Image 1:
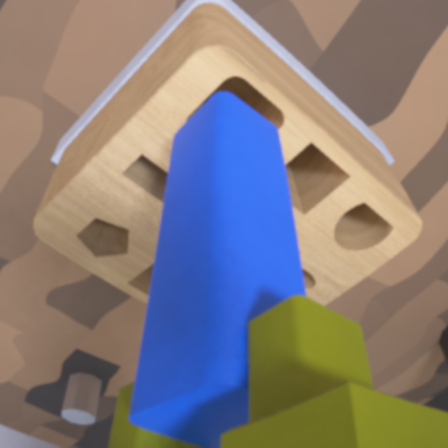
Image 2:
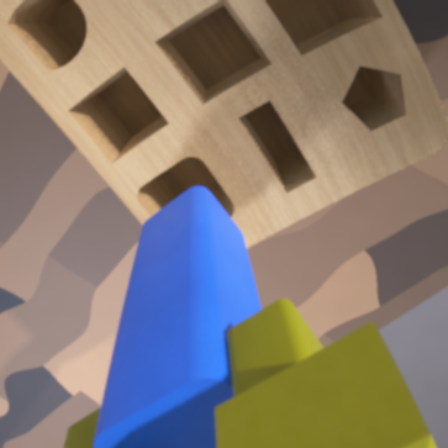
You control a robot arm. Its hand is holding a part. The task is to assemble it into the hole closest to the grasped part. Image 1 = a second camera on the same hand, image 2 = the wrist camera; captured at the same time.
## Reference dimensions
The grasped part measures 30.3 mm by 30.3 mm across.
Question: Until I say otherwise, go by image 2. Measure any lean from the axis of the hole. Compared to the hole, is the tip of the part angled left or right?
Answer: Left.
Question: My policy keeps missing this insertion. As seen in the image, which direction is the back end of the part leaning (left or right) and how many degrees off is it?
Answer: Right, 3 degrees
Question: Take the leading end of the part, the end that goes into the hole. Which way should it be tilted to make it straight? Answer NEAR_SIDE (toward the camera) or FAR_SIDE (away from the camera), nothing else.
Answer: NEAR_SIDE
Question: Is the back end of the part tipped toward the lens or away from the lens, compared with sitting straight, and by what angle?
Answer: Toward the lens, 3°
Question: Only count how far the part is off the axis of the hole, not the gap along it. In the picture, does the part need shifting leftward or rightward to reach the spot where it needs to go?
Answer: It needs shifting leftward.
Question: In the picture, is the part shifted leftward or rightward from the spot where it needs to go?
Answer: It's shifted rightward.
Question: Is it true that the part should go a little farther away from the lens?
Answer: No
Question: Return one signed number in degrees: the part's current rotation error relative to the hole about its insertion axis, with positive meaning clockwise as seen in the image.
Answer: -3
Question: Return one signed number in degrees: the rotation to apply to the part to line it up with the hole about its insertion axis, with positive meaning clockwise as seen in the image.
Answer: 3
